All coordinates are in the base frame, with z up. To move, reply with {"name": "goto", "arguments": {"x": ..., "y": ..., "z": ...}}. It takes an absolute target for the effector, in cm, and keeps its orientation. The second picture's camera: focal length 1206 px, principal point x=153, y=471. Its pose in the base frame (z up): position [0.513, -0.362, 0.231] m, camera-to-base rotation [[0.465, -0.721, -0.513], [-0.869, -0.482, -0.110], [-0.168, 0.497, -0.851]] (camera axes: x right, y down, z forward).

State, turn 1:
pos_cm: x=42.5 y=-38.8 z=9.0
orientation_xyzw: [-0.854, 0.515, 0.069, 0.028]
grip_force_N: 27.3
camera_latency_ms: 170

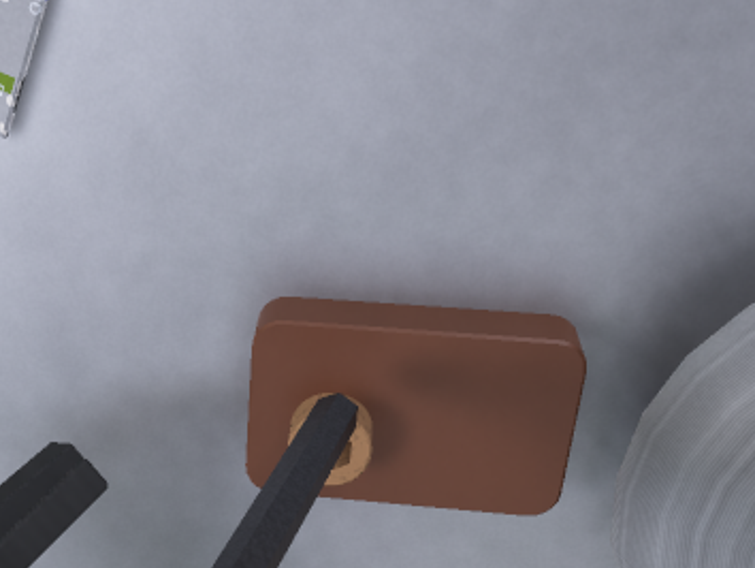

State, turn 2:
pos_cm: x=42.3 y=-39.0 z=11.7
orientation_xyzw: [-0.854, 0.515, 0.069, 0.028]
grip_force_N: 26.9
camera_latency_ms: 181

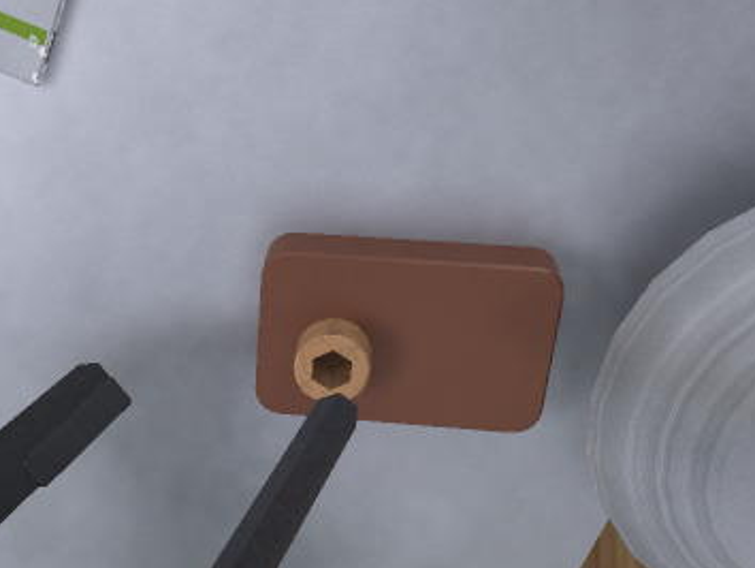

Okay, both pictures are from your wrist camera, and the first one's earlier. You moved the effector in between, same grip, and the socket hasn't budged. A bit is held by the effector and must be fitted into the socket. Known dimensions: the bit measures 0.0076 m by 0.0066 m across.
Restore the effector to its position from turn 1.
{"name": "goto", "arguments": {"x": 42.5, "y": -38.8, "z": 9.0}}

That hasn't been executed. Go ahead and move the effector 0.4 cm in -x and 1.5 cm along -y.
{"name": "goto", "arguments": {"x": 41.9, "y": -40.5, "z": 11.7}}
